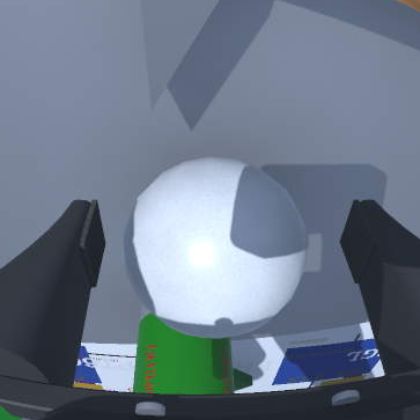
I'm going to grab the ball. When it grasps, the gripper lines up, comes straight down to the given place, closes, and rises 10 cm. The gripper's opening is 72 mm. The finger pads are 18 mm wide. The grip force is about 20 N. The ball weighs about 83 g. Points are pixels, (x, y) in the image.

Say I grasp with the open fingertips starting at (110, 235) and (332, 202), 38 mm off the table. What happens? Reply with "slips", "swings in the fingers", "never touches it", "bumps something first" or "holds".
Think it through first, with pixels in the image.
Way in: clear.
The fingers overlap it by 24 mm from their tips.
Width at the pads: 58 mm
Once gripped, the pads press on it about 20° from head-on.
Weight: about 83 g
Center of mass: (214, 247), 18 mm horizontally from the middle of where it's gripped
The pads can hold that.
Answer: holds
